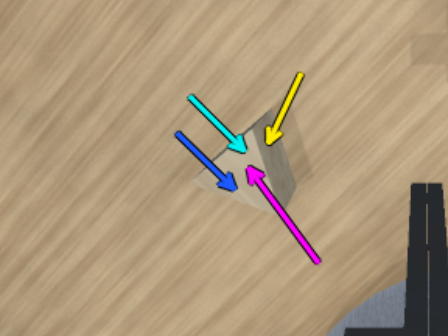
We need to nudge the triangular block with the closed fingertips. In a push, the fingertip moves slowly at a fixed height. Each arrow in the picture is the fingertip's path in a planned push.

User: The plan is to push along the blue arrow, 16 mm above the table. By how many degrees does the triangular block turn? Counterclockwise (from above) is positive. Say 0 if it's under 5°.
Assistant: 50
